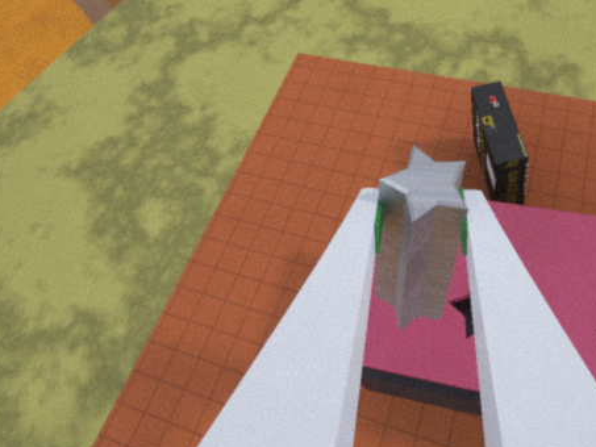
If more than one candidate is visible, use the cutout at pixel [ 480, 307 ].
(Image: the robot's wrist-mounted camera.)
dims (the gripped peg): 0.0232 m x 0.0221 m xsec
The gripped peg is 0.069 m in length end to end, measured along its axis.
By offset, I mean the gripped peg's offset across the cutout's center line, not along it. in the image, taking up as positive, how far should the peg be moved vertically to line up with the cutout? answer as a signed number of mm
+5 mm
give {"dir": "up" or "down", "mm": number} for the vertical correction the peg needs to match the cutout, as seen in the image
{"dir": "up", "mm": 5}
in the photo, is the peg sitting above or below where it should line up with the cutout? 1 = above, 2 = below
2
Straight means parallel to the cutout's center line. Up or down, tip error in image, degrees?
Down 8°
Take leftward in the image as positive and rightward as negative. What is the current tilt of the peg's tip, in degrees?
10°
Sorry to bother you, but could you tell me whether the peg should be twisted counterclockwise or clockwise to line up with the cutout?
Clockwise
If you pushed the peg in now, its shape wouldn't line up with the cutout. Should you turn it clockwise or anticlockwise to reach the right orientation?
Turn it clockwise.
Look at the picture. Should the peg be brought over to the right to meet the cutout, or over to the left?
right
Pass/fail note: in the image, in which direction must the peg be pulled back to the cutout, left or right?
Right
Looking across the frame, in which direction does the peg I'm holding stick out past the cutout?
To the left.
